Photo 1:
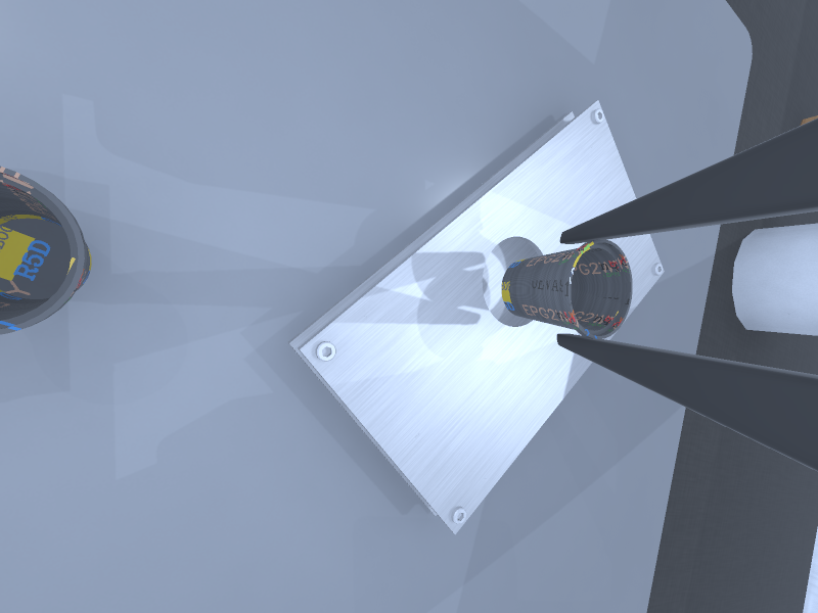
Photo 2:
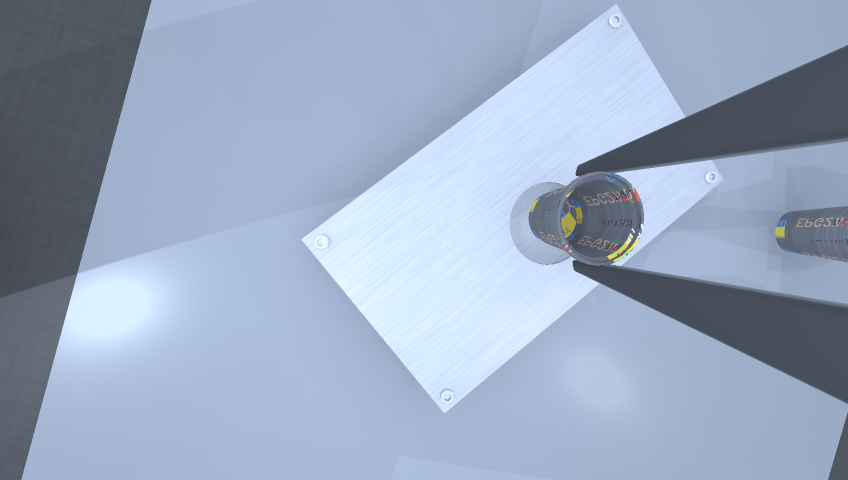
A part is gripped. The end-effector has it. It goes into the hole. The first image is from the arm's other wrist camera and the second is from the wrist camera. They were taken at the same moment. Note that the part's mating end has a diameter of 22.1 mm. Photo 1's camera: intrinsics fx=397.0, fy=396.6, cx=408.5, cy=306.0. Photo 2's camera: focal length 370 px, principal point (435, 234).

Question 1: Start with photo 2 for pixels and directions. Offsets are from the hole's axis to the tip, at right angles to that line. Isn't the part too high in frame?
Yes
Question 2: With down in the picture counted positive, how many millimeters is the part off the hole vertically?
-2.5 mm
